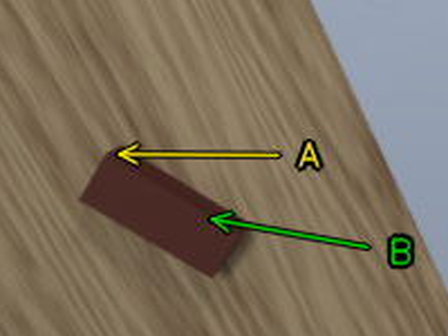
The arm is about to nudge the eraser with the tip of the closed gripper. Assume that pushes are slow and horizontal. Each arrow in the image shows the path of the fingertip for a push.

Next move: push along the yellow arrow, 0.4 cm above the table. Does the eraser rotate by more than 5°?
Yes
